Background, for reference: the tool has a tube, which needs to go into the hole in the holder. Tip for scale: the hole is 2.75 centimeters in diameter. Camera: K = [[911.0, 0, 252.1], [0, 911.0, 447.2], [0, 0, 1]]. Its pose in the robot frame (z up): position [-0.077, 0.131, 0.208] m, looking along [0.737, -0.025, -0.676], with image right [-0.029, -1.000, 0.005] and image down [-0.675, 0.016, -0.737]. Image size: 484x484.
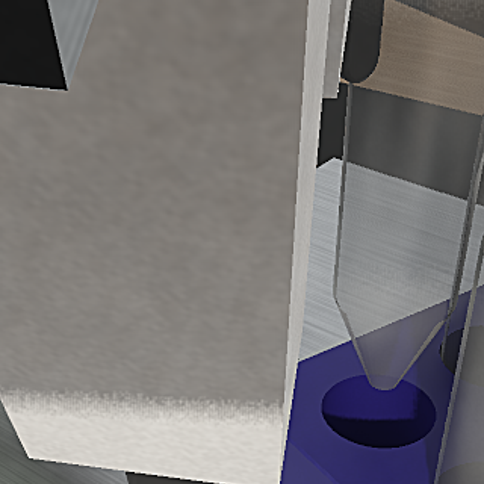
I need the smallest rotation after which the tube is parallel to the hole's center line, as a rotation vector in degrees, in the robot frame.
[0, 0, 0]
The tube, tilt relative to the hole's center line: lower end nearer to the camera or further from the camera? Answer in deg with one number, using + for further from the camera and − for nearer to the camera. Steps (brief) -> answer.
If it were straight, the tube would be seen about 52° from end-on
It's seen about 52° from end-on
Its top leans 52 - 52 = 0°
Answer: 0
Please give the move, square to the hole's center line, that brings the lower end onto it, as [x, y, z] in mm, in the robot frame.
[0.3, 0.2, 0.0]
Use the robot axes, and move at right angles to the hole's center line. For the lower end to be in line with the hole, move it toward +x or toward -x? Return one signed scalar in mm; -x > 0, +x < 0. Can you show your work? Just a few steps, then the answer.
Move to the right ≈ -0.2 mm, along [-0.21, -0.98, 0.00]
Move further from the camera ≈ 0.3 mm, along [0.98, -0.21, 0.00]
x: -0.2 × -0.21 + 0.3 × 0.98 = 0.3 mm
Answer: -0.3
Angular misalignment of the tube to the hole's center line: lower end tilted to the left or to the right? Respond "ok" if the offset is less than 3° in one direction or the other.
ok
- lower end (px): [383, 381]
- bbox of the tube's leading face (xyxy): [368, 372, 397, 390]
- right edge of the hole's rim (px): [436, 416]
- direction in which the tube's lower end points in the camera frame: [-0.01, 0.73, 0.68]
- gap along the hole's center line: 8.9 mm
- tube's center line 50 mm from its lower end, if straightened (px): [409, 179]
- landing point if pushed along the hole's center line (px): [379, 410]
